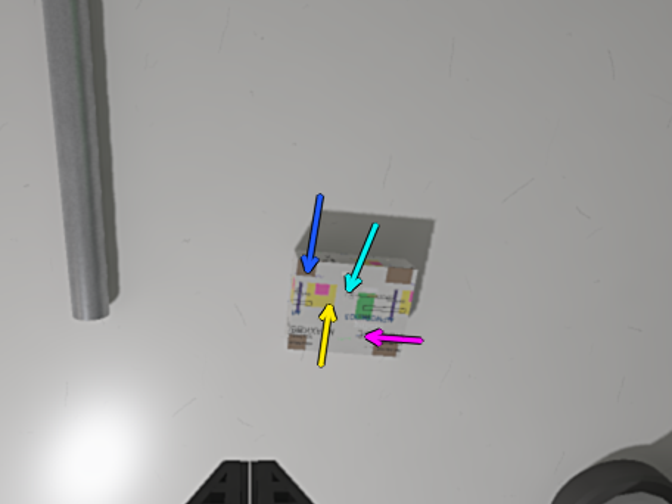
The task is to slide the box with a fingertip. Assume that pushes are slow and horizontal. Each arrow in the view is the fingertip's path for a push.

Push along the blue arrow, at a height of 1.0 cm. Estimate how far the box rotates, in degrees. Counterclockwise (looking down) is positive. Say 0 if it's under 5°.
14
